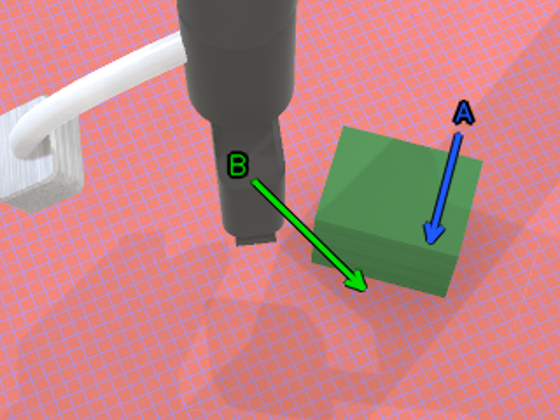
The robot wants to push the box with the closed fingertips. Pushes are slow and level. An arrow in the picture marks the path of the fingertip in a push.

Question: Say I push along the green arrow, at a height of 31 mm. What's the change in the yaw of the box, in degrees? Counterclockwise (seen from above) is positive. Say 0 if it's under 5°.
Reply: 46
